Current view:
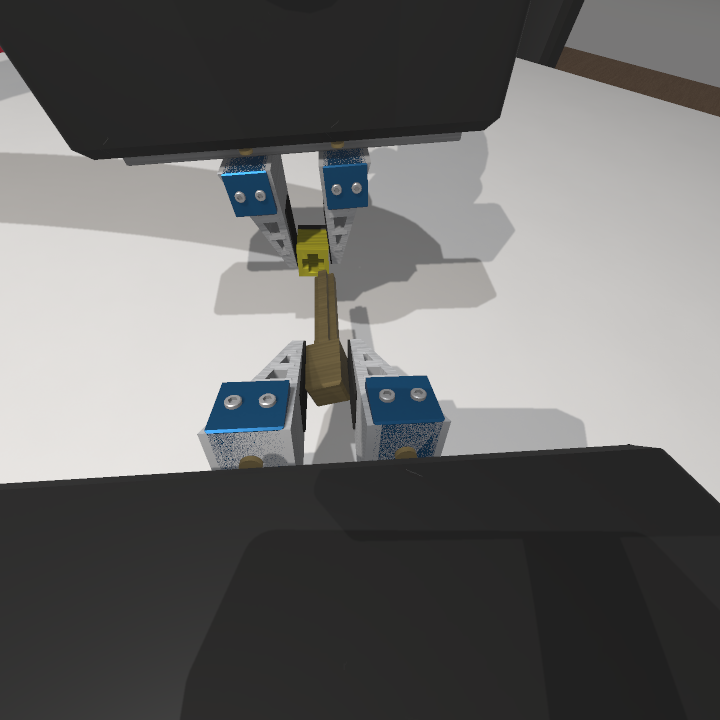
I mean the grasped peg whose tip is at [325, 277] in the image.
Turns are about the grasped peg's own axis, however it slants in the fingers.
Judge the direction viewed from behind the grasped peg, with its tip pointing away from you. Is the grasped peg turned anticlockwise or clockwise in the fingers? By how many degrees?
17 deg anticlockwise

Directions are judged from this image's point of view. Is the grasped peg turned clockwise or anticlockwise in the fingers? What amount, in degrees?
17 deg anticlockwise

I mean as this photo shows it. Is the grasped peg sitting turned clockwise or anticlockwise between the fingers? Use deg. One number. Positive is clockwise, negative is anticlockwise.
-17

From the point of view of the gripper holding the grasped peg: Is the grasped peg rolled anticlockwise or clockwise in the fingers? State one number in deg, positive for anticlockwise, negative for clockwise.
17
